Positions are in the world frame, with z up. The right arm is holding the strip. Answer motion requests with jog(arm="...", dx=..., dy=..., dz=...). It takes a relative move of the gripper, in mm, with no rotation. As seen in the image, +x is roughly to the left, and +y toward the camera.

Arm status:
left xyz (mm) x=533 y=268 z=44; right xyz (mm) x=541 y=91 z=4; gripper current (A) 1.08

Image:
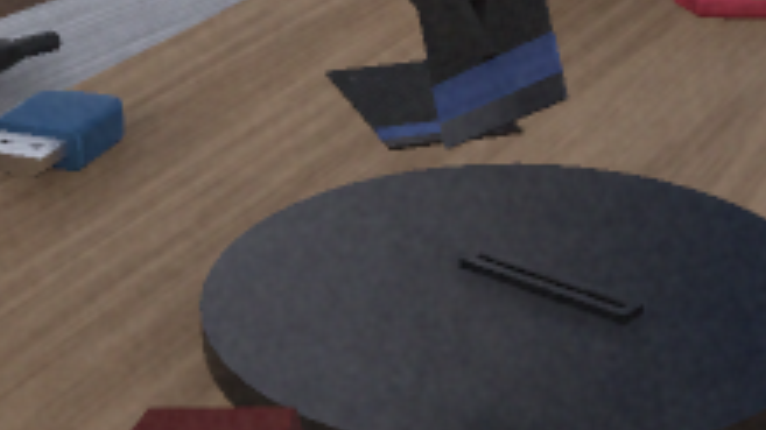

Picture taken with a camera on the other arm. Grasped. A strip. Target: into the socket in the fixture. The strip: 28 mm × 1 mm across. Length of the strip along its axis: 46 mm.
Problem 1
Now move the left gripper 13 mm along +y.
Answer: jog(arm="left", dx=0, dy=13, dz=0)
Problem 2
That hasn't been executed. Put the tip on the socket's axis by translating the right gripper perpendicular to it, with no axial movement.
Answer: jog(arm="right", dx=-8, dy=-7, dz=0)
